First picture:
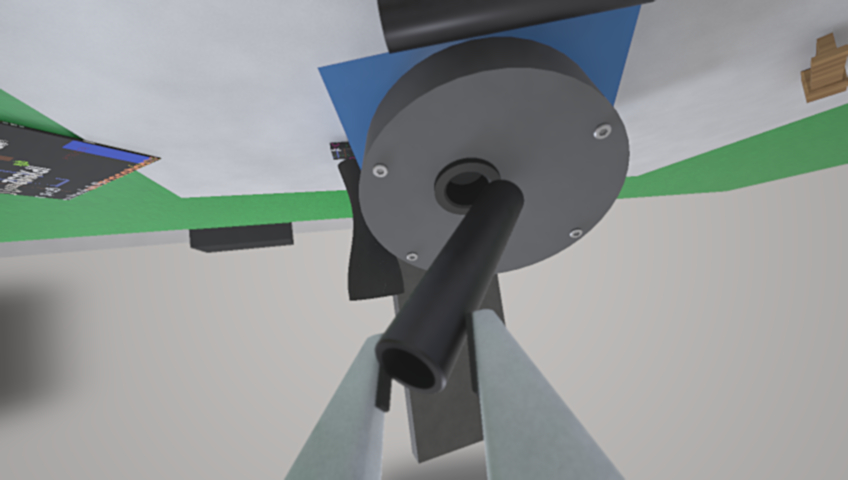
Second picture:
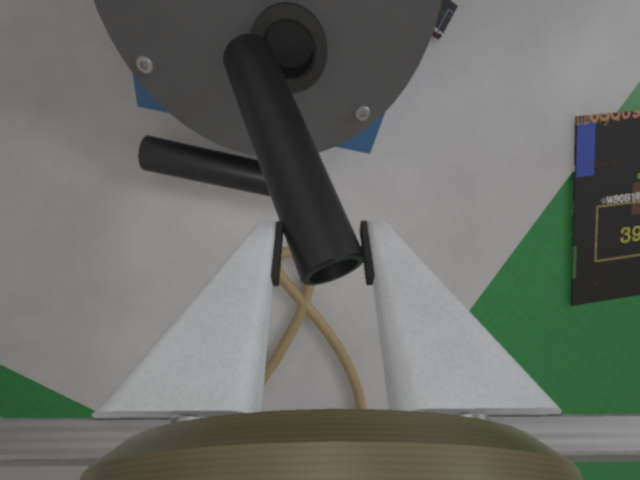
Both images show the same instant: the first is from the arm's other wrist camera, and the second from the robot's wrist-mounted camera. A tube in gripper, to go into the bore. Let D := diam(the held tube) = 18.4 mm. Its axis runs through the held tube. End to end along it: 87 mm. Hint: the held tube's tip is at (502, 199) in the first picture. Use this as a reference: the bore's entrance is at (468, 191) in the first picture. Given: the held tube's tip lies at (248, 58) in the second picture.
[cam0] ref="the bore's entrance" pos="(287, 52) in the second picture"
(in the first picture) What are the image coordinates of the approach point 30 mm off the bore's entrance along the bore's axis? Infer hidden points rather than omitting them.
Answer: (477, 240)
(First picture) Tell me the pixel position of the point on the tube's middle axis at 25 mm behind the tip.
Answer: (485, 229)
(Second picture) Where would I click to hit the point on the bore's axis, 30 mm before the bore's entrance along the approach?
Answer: (282, 77)
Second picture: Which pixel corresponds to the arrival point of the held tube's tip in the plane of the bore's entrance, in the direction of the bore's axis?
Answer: (252, 50)
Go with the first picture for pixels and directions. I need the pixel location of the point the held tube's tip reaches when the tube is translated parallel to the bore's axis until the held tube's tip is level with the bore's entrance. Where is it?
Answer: (497, 182)
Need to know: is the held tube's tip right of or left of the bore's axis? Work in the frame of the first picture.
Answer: right
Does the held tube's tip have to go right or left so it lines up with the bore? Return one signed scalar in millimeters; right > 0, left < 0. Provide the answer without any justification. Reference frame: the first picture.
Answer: -14
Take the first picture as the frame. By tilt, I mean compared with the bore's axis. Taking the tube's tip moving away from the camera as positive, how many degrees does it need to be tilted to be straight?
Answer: -21°
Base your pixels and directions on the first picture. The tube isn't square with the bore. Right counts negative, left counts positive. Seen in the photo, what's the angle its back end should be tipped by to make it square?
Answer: -22°
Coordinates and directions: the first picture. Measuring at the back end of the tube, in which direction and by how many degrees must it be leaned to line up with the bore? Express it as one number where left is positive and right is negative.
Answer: -22°
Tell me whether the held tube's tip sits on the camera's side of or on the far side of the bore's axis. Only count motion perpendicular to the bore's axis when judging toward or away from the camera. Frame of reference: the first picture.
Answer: camera's side
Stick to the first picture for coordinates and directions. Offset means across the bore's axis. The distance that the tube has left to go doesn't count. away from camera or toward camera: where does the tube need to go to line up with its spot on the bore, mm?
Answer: away from camera, 1 mm
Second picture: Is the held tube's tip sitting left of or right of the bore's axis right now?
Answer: left
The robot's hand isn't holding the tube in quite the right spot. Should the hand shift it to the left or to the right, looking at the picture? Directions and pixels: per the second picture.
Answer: It should shift it to the right.
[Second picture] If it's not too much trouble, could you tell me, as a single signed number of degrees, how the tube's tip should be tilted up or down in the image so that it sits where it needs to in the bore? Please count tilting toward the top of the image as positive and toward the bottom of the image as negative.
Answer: -21°
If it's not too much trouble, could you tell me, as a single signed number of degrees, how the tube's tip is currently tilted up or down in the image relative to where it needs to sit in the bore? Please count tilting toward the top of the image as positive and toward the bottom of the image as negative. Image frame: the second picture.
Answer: +21°
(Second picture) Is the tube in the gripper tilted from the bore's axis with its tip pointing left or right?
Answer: left
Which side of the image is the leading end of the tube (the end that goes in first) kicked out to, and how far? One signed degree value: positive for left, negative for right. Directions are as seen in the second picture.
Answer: 20°
